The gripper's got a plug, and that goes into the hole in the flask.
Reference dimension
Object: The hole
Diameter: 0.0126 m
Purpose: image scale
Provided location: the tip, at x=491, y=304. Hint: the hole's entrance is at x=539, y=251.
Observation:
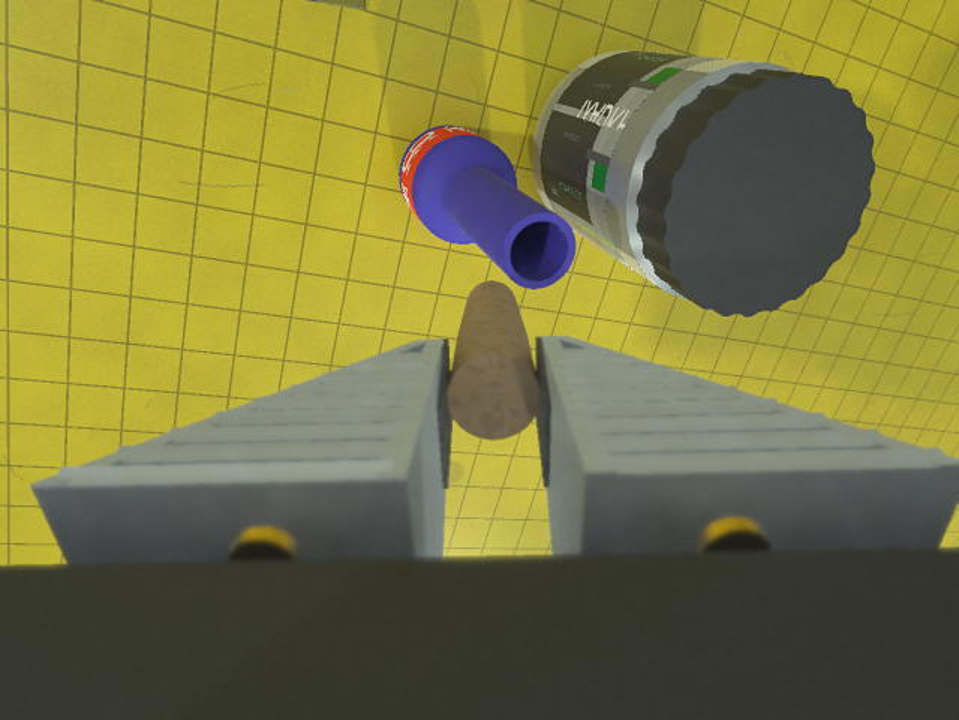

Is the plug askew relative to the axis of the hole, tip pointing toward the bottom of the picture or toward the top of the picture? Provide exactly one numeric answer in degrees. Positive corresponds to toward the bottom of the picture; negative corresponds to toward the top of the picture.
6
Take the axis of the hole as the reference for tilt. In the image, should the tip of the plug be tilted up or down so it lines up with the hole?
up
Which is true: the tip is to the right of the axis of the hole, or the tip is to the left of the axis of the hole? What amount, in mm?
Left, 11.2 mm
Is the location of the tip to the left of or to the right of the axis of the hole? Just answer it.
Left
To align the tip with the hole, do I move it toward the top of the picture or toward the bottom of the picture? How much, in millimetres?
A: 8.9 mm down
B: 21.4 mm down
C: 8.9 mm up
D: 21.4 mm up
C
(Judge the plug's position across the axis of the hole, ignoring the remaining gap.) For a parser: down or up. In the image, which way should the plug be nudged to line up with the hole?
up
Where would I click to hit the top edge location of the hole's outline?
x=540, y=221
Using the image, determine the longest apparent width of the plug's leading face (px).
50 px
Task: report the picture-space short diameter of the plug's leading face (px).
48 px
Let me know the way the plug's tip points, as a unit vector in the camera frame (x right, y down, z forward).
[0.01, -0.35, 0.94]
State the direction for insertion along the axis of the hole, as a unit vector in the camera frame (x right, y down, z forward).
[-0.29, -0.43, 0.85]
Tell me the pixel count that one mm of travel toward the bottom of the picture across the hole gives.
4.8
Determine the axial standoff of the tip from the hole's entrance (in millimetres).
3.5 mm
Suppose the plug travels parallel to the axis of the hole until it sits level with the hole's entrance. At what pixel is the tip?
x=486, y=298
